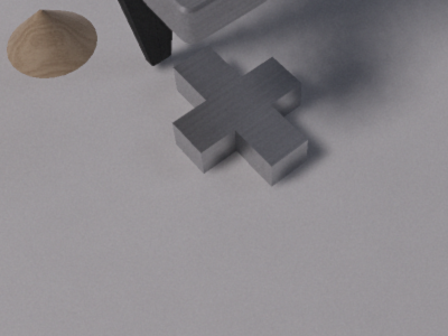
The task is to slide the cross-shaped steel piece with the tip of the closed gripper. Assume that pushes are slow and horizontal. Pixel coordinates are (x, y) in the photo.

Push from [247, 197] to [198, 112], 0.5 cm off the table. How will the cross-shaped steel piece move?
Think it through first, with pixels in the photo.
In the photo, it goes mostly up.
The center of mass is at [238, 113]. Projected to the push's height, it's at [239, 118].
The push's line passes left of the center of mass.
Pushing up, left of the center of mass, turns it clockwise.
Answer: It slides, and turns clockwise by about 35° (seen from above).
